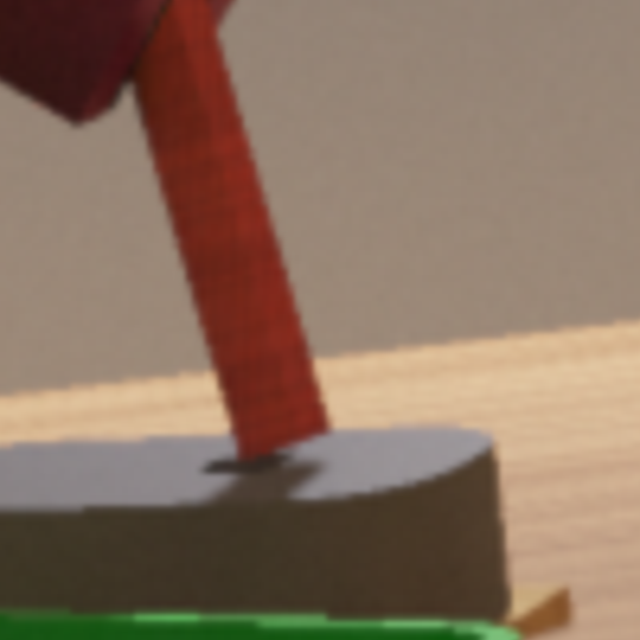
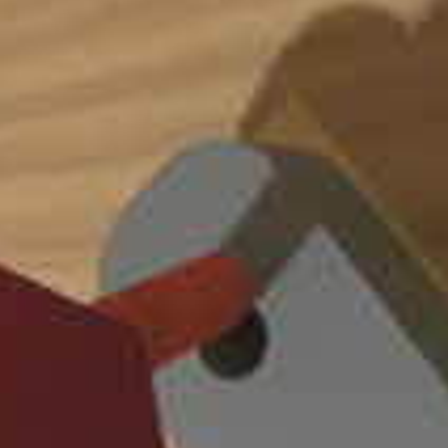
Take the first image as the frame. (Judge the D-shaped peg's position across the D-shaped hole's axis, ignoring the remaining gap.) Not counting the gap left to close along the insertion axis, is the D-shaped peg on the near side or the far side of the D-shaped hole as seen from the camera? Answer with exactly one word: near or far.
near
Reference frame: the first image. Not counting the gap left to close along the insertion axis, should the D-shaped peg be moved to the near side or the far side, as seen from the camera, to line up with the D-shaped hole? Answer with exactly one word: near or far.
far
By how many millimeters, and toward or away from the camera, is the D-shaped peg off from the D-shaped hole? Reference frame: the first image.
4 mm toward the camera.
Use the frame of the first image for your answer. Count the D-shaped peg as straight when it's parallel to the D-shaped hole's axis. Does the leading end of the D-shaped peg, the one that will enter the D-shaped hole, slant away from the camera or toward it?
toward
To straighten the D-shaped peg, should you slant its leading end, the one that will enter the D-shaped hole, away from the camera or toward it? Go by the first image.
away
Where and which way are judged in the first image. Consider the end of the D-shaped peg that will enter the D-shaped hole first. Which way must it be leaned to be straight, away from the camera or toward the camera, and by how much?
Away from the camera, 8°
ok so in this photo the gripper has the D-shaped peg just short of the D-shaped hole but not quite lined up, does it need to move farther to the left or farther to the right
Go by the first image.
farther to the left
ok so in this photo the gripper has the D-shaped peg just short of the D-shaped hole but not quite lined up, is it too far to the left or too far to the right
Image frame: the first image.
too far to the right
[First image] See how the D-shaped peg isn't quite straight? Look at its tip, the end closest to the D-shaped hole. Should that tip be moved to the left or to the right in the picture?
Left
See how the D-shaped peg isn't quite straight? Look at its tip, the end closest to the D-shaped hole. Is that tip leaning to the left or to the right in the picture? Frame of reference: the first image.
Right
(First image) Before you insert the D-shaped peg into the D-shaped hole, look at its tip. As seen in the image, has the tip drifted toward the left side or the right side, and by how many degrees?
The right side, 10 degrees
